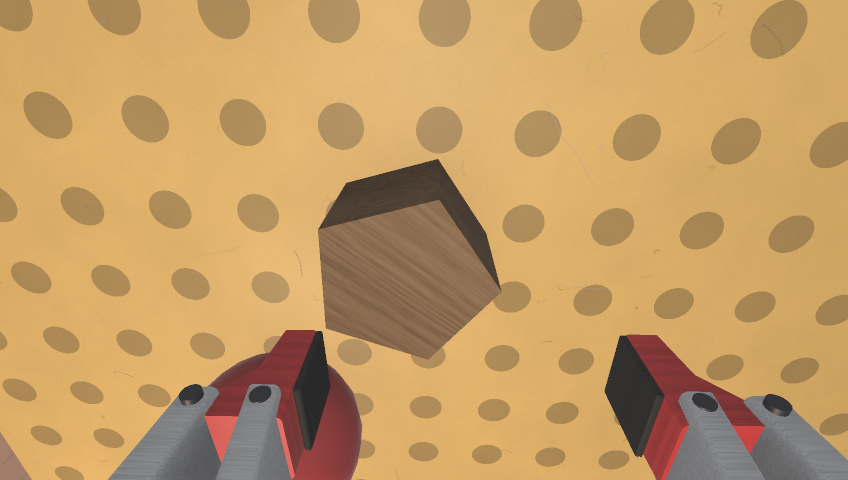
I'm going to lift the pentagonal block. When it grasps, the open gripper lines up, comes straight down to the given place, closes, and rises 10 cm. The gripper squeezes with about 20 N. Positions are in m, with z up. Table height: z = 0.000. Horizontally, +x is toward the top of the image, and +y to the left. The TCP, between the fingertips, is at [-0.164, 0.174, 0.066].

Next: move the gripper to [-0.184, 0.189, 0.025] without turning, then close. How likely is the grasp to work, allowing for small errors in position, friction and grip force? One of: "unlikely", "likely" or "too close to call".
unlikely

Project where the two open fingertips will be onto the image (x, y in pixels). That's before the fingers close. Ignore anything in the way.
[318, 323] and [520, 326]

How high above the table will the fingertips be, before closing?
0.025 m

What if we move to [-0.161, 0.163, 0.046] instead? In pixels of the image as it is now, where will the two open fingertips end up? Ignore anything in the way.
[374, 310] and [623, 313]

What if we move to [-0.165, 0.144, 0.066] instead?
[431, 363] and [717, 368]

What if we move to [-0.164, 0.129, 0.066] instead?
[485, 362] and [774, 366]

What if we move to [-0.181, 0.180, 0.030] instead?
[337, 326] and [547, 329]

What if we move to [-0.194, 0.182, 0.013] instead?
[344, 323] and [527, 325]

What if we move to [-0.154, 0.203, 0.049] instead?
[243, 296] and [500, 299]
